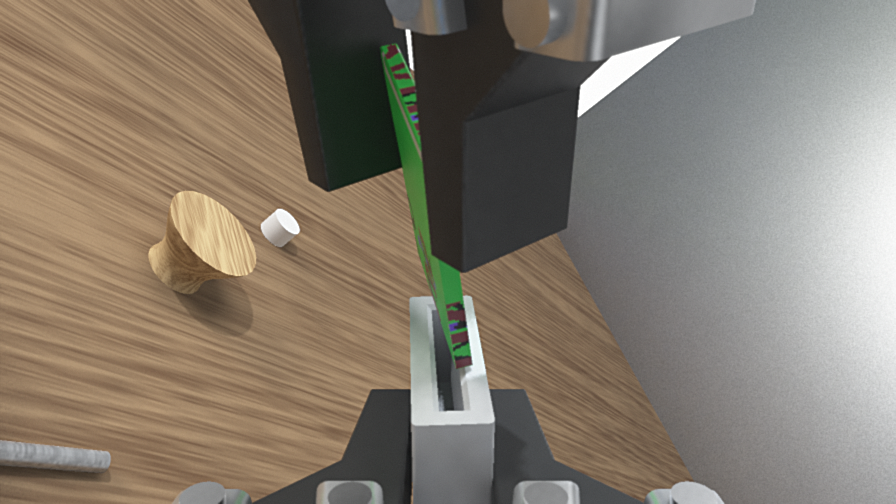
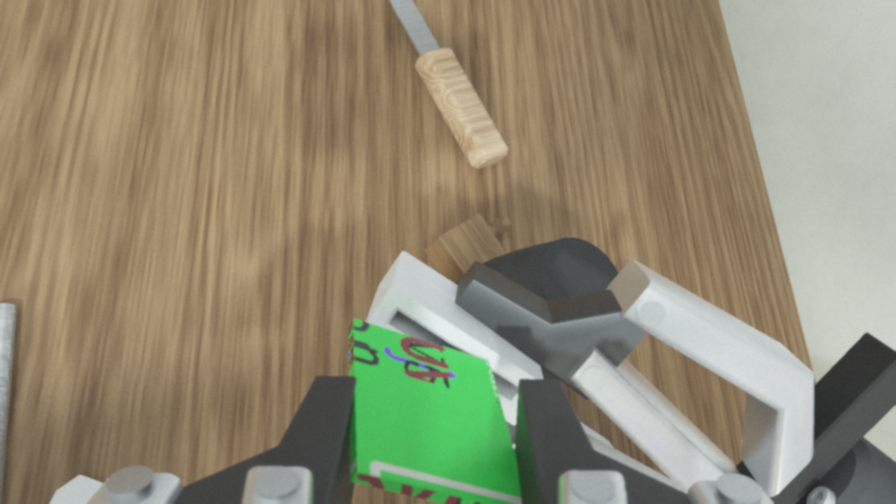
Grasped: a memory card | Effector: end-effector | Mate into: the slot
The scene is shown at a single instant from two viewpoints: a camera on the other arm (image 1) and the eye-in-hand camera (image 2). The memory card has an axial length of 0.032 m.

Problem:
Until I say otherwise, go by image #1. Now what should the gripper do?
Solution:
Swing the memory card's rear end 7.0° to the right and 15.6° away from the viewer, pivoting on its leading end. Roll it 9.1° clockwise, as seen from its rear end. Shift the memory card 6.6 mm toward the viewer. Then push it straight in.

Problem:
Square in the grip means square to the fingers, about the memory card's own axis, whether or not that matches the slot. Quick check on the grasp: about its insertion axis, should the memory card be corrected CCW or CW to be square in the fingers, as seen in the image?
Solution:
CCW

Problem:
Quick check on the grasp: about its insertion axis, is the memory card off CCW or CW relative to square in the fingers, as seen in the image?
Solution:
CW
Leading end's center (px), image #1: (443,304)
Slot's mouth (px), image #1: (446,350)
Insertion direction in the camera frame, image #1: [0.00, 0.92, 0.39]
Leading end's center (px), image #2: (420,344)
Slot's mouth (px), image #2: (455,358)
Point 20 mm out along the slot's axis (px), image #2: (453,413)
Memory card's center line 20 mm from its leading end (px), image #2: (434,431)
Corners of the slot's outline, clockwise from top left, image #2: (397,311), (521,390), (511,403), (387,325)
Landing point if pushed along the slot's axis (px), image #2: (421,337)
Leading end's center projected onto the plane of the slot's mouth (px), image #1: (443,325)

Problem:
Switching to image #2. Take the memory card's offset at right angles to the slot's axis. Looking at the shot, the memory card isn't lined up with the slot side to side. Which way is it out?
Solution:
Left

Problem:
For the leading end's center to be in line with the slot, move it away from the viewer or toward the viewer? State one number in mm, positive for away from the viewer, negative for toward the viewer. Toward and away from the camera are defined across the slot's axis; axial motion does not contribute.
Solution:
3.2

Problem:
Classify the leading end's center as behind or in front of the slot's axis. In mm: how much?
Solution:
3.2 mm in front
